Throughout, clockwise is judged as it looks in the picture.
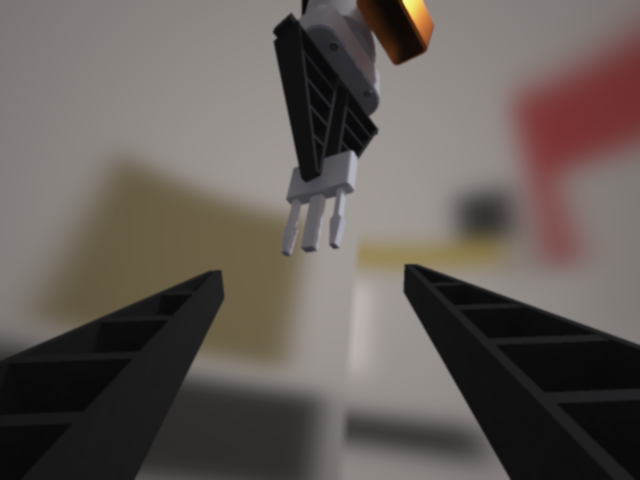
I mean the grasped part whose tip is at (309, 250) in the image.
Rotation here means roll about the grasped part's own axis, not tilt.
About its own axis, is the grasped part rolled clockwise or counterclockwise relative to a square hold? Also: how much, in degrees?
clockwise, 8.9°

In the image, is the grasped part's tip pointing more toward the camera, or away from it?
toward

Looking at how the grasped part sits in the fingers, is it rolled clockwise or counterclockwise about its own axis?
clockwise
